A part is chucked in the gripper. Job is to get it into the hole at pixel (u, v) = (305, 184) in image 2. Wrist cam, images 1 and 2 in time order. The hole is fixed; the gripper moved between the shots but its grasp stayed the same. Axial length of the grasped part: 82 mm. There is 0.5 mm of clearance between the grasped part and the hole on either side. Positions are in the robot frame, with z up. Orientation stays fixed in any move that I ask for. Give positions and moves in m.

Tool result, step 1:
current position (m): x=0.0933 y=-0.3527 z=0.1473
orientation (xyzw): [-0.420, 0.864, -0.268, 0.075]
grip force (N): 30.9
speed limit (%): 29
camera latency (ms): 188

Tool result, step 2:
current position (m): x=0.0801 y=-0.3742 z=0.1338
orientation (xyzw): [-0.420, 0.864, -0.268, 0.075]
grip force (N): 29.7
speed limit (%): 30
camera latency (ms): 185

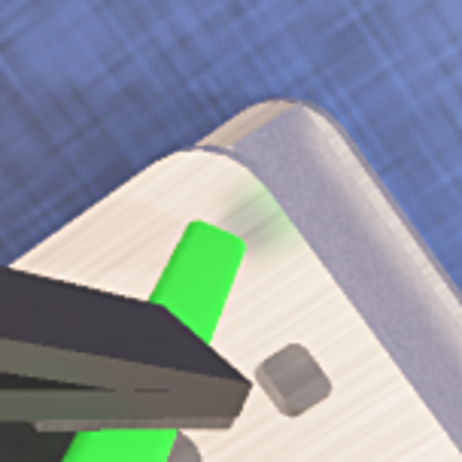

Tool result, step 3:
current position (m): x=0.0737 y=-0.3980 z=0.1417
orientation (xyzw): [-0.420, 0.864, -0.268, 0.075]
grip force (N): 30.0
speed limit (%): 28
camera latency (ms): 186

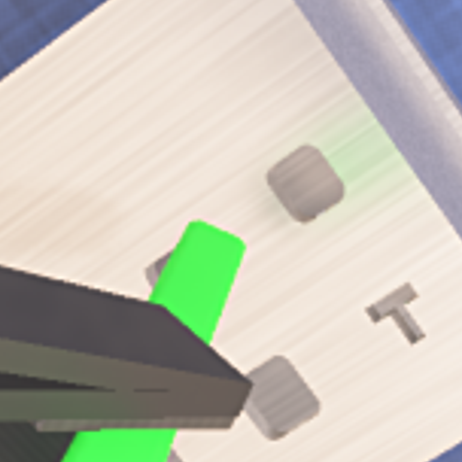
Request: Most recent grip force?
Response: 30.0 N
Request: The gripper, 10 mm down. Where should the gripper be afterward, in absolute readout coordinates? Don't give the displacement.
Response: x=0.0737 y=-0.3980 z=0.1317
